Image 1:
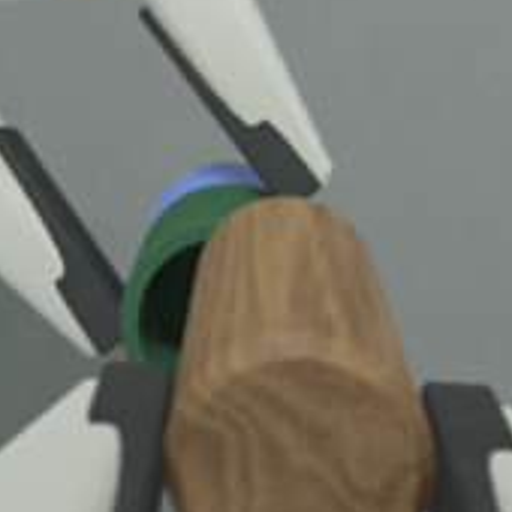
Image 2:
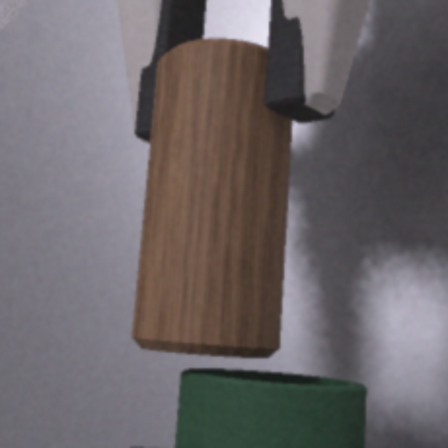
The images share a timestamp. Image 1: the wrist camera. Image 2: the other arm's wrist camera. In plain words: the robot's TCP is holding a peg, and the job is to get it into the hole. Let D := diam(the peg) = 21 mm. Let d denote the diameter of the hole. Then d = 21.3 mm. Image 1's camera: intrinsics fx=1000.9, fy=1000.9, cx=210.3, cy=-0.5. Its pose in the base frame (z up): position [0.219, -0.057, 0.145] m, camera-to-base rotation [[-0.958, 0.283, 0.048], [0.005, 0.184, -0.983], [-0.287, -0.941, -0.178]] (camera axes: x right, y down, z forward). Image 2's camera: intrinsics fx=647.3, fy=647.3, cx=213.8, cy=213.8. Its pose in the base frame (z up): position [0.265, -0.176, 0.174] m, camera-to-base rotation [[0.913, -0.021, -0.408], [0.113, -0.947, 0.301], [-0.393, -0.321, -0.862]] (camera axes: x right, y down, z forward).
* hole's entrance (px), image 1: (224, 323)
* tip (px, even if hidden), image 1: (285, 280)
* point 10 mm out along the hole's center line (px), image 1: (221, 358)
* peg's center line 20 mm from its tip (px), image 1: (290, 349)
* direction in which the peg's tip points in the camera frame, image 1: [0.05, -0.06, 1.00]
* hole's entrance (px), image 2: (272, 376)
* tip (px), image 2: (204, 352)
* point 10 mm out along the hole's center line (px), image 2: (276, 305)
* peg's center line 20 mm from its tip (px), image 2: (215, 213)
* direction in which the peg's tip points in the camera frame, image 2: [-0.08, 0.98, -0.17]
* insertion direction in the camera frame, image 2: [-0.08, 0.98, -0.17]
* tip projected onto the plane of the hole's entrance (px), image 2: (203, 371)
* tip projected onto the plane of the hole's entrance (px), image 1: (285, 273)
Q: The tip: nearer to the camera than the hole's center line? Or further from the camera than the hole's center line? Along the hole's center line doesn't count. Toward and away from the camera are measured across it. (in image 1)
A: nearer
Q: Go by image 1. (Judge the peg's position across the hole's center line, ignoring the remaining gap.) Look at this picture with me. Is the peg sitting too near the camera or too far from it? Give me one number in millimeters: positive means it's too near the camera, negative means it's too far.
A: +7 mm
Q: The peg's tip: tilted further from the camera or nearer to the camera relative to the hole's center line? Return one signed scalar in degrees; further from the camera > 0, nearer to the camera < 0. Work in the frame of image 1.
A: 0
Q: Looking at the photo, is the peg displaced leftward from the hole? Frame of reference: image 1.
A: No
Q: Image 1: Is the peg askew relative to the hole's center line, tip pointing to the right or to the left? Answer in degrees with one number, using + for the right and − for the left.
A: 0
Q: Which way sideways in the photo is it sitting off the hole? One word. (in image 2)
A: left
